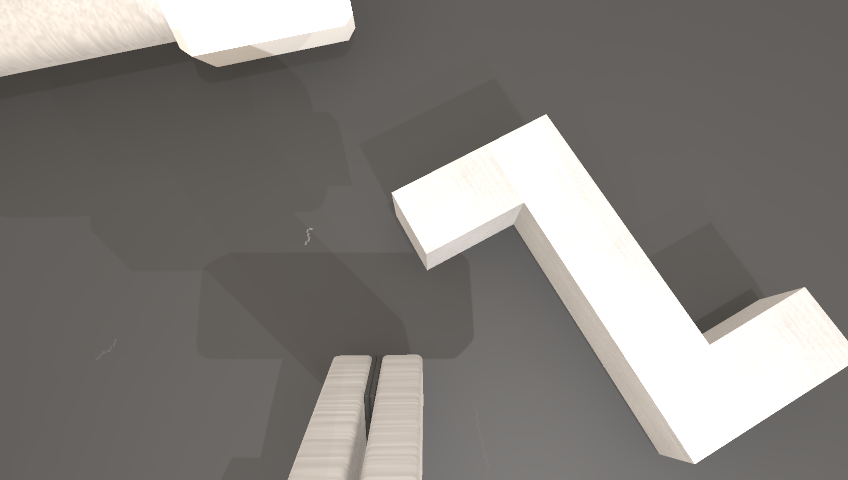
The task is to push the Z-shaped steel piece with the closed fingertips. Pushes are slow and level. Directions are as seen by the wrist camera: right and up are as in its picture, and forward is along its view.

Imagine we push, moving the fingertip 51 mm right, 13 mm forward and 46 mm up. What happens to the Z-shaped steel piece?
It slides, and turns clockwise by about 25° (seen from above).
